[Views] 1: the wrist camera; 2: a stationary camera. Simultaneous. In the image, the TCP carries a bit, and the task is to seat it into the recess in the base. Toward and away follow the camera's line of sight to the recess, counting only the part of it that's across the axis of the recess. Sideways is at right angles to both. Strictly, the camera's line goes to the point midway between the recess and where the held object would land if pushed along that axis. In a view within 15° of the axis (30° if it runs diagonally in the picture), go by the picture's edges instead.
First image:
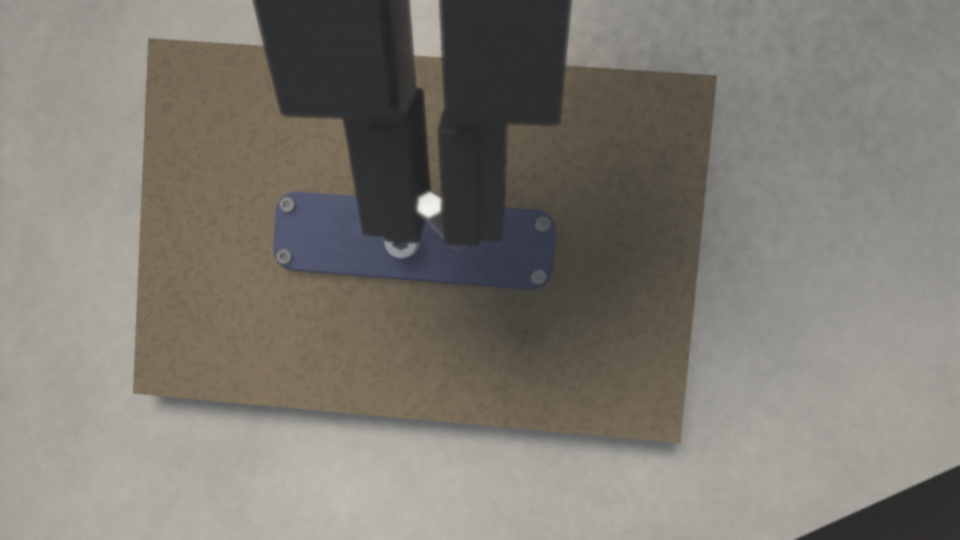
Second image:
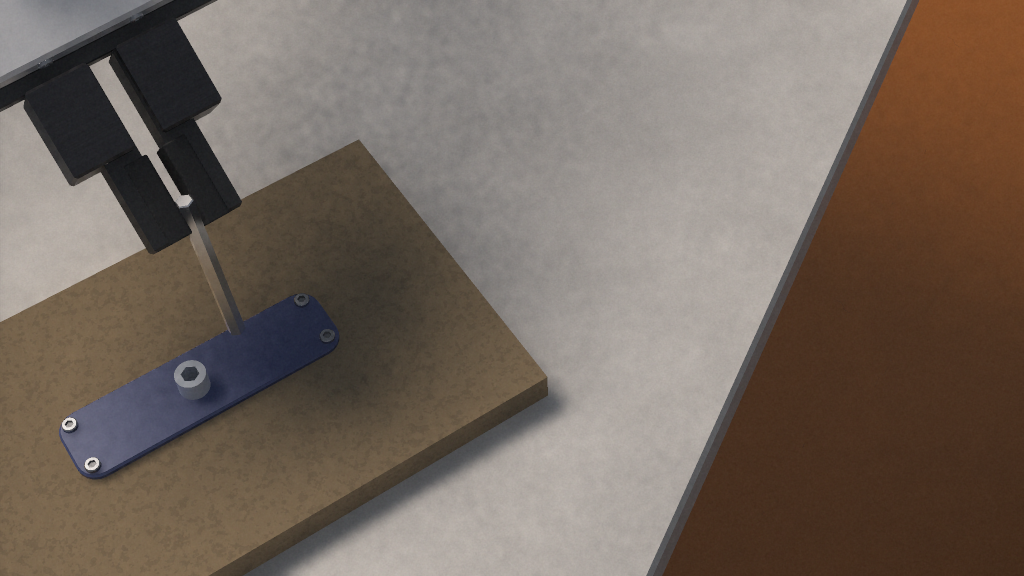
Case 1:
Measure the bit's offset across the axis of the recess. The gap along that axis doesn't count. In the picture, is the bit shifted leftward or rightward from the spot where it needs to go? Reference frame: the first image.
It's shifted rightward.

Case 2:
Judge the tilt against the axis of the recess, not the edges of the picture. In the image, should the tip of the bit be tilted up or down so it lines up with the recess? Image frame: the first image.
up

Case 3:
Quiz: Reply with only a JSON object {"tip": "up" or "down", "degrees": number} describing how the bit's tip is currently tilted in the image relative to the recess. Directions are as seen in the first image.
{"tip": "down", "degrees": 7.4}
